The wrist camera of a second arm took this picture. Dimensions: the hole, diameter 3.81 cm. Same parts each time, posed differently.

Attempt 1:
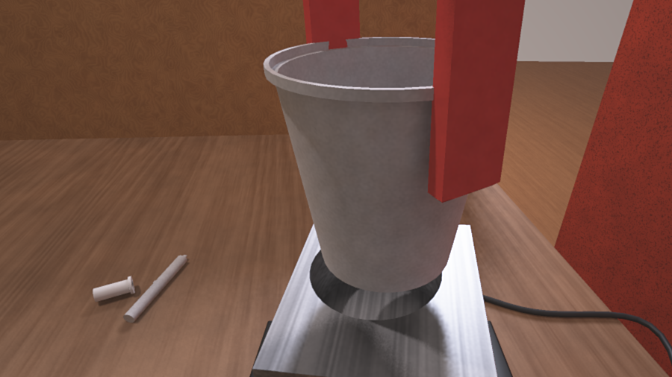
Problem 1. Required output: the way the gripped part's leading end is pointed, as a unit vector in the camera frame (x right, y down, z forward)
[0.01, 0.89, 0.45]

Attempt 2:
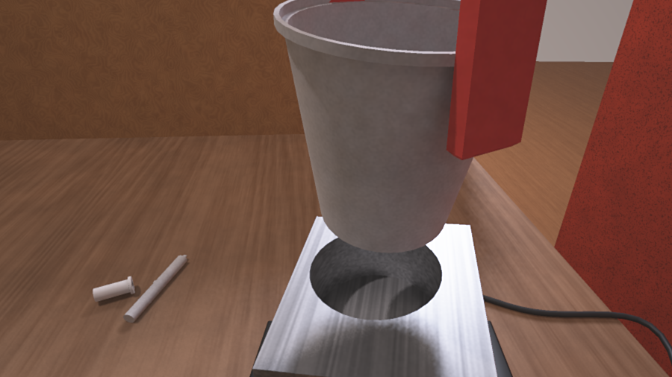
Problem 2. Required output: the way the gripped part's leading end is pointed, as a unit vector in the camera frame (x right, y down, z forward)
[-0.06, 0.84, 0.55]

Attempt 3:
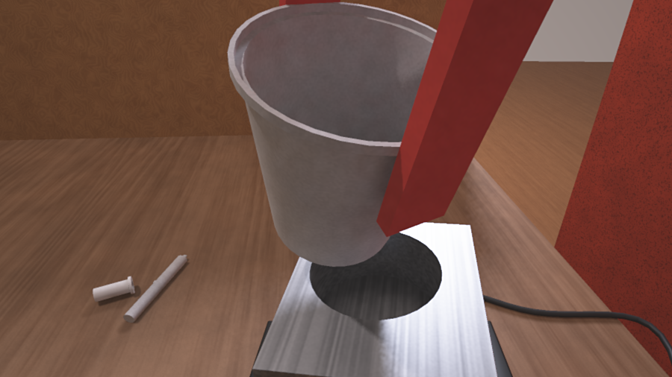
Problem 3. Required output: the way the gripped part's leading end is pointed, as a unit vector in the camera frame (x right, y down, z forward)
[-0.18, 0.69, 0.70]

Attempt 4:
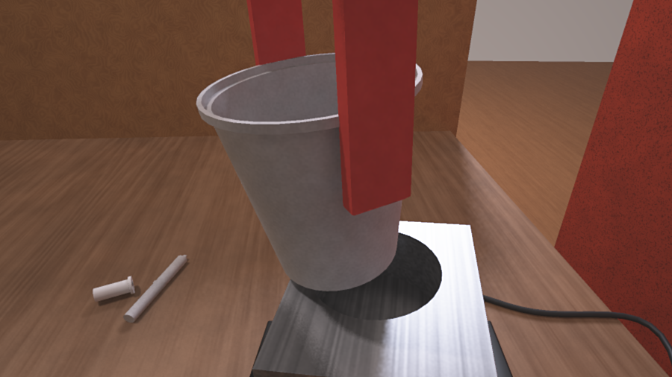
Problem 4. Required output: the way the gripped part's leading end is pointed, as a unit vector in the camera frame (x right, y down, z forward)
[0.09, 0.87, 0.49]

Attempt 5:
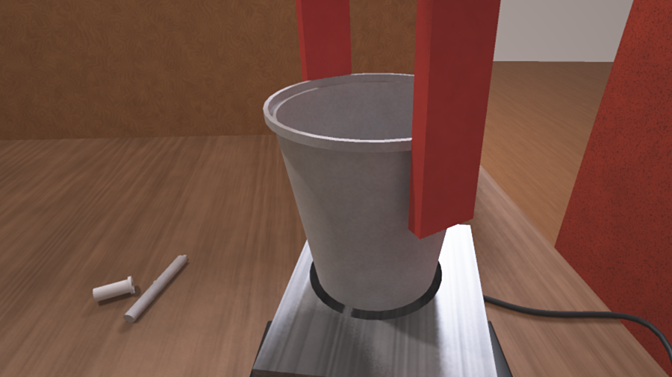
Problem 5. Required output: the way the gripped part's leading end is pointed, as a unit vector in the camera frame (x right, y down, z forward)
[0.01, 0.89, 0.45]

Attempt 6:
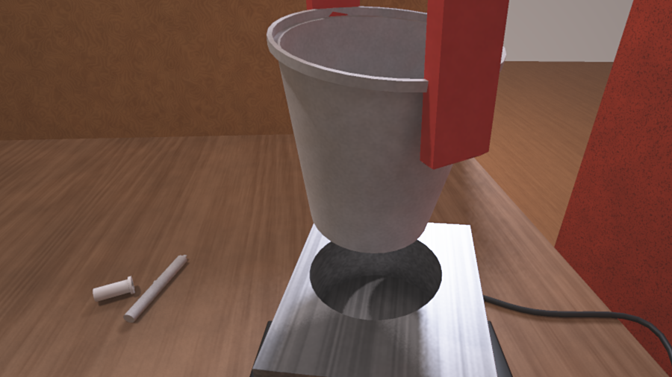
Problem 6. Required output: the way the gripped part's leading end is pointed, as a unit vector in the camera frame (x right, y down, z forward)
[-0.07, 0.82, 0.57]

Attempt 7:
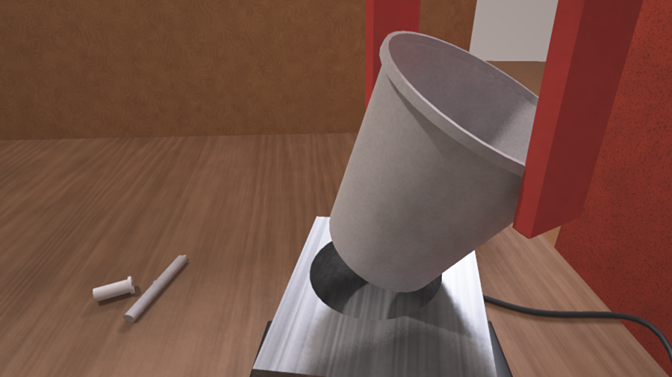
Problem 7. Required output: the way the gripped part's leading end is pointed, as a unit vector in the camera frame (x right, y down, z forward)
[-0.43, 0.72, 0.55]

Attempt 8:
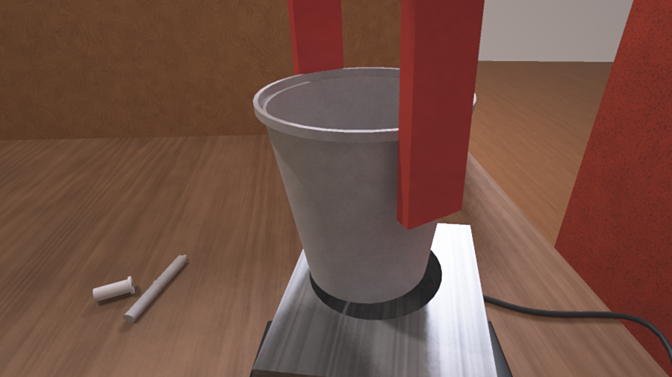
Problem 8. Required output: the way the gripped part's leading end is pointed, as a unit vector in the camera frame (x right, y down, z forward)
[0.01, 0.89, 0.45]
